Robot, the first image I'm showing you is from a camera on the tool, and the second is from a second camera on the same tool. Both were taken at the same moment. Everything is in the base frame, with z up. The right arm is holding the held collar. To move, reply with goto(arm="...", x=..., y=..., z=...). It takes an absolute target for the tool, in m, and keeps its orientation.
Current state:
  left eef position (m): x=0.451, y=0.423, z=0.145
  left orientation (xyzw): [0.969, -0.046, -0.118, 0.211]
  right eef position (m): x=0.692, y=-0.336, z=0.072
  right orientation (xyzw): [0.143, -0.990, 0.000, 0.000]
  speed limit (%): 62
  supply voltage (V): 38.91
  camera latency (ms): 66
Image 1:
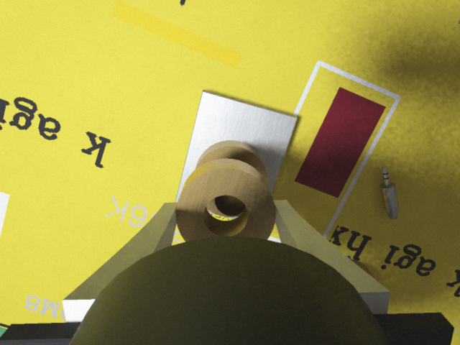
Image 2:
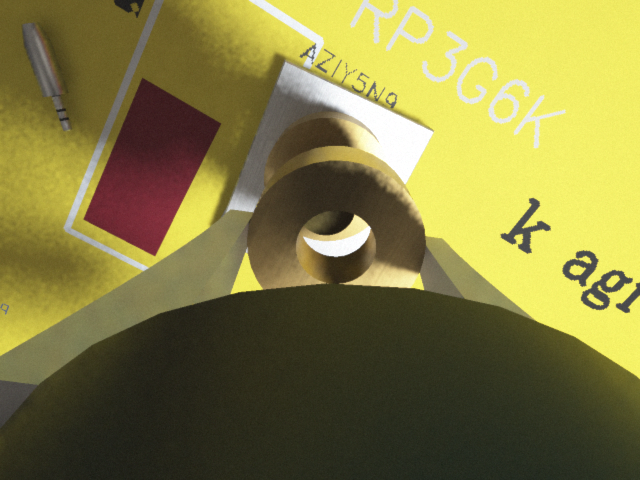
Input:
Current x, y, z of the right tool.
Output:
x=0.692, y=-0.336, z=0.072
